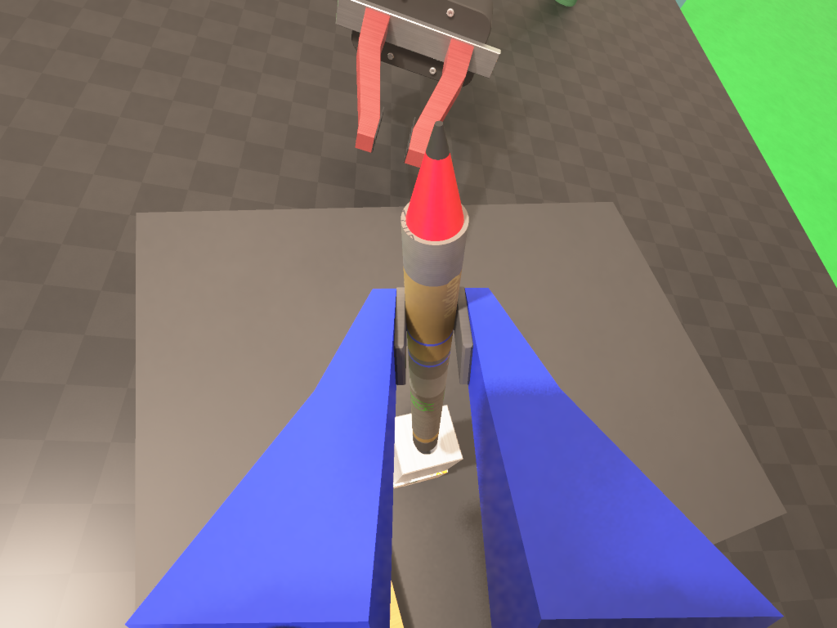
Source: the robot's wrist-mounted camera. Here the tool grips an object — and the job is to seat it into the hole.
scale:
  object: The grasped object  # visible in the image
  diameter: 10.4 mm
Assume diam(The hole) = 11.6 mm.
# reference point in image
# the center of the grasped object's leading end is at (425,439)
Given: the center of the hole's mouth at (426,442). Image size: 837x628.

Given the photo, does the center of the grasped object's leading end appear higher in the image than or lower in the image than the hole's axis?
Lower

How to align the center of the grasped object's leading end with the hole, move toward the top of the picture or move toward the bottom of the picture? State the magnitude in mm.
Up, 6.2 mm

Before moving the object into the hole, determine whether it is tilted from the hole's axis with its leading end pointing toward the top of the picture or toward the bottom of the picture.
Down

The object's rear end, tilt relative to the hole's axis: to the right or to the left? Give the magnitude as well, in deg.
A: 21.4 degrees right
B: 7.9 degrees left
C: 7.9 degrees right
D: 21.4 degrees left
B
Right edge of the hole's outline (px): (437,442)
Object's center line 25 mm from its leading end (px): (426,421)
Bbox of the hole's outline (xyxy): [415, 430, 437, 454]
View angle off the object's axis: 14.2 degrees
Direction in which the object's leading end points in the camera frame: [0.00, 0.50, 0.86]

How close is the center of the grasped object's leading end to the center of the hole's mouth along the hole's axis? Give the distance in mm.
Unclear from nearly end-on: about 24 to 48 mm. A side view would settle it.
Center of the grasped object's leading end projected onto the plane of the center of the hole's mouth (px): (412,454)
